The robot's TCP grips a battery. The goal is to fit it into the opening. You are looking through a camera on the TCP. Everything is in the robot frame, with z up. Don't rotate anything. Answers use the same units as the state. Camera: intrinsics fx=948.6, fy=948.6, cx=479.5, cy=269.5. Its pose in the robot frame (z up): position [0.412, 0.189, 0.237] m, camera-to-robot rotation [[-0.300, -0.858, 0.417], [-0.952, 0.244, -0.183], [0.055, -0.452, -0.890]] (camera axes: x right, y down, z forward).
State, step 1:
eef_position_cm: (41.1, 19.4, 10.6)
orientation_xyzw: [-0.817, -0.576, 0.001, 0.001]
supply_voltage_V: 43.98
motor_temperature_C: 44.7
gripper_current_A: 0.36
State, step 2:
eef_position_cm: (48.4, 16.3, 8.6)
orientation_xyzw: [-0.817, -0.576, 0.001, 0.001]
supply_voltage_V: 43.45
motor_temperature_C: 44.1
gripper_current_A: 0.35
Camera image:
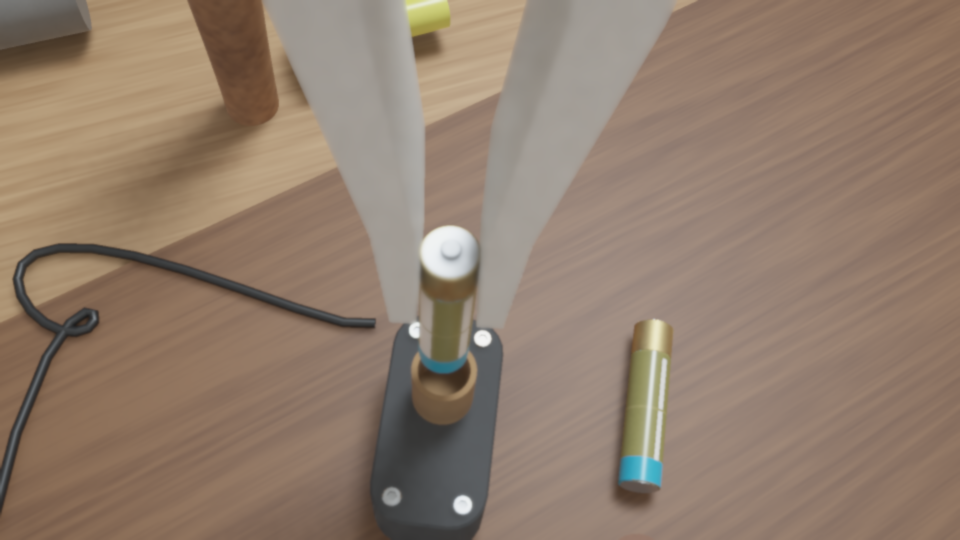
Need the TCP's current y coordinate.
16.3 cm
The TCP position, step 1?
(41.1, 19.4, 10.6)
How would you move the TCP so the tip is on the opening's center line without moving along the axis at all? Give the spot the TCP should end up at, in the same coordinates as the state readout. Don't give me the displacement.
(48.4, 16.3, 8.6)
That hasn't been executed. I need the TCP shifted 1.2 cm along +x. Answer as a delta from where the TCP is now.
(1.2, 0.0, 0.0)
